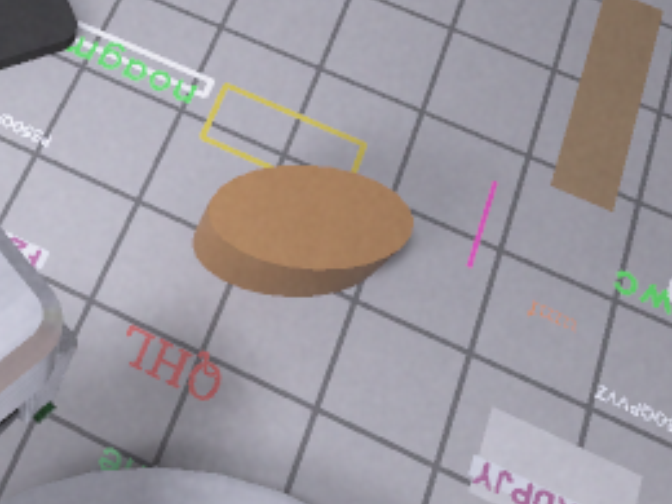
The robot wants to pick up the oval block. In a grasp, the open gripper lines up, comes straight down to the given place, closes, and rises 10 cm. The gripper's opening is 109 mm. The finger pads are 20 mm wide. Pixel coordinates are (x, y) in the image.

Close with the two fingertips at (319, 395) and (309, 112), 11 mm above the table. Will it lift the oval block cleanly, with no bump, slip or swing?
Yes.
